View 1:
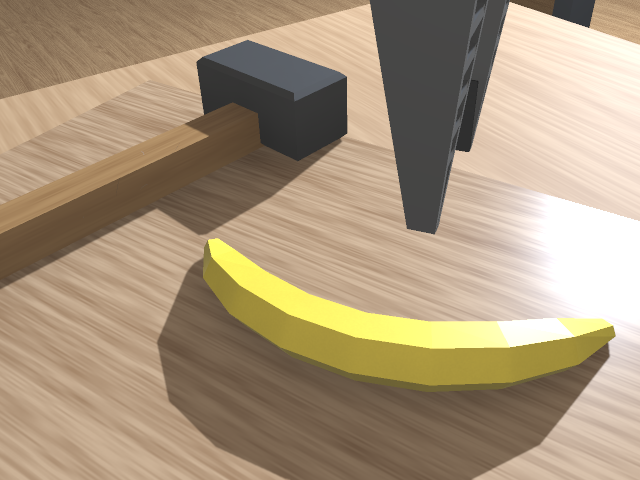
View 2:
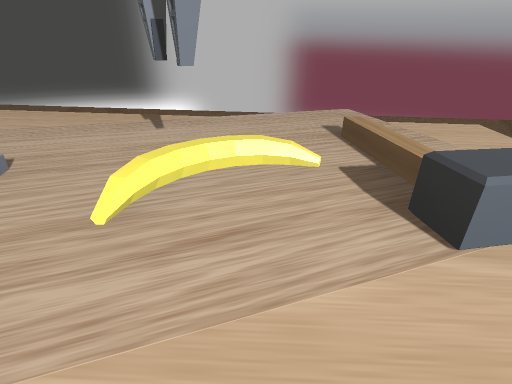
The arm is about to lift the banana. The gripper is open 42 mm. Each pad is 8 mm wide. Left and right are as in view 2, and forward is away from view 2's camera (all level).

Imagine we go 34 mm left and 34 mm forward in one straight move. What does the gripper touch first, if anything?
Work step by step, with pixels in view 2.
Path of the gripper's tip: [171, 62] to [136, 58]
Height above the table: 81 mm to 81 mm
Nothing is in the way.
Answer: Nothing
